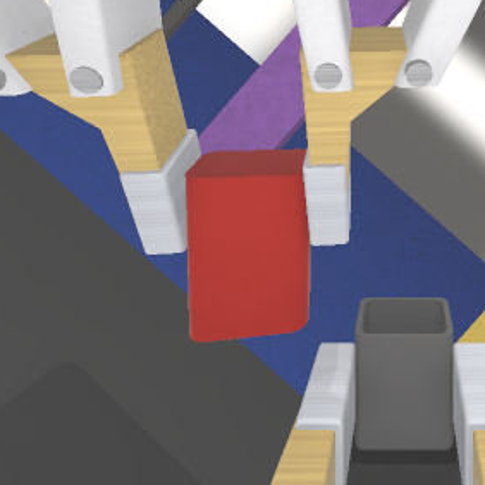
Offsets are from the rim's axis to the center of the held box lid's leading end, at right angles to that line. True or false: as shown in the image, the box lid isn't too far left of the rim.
False

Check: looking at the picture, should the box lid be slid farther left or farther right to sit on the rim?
Farther right

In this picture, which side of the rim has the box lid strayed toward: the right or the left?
It has strayed toward the left.

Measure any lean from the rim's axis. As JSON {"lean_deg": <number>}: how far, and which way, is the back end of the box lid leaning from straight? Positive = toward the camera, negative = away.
{"lean_deg": 6}

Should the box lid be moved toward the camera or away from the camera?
toward the camera

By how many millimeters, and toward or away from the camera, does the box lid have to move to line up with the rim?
6.4 mm toward the camera.

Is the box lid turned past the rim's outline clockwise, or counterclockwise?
counterclockwise

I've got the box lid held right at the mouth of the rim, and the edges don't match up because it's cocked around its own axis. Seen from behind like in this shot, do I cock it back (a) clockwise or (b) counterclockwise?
a

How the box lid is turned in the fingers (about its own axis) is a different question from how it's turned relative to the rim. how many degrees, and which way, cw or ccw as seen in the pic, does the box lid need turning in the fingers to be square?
6° cw

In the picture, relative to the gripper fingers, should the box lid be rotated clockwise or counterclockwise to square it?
It should be rotated clockwise.

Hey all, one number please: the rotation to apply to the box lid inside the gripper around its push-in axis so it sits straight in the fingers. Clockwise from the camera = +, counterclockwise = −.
6°
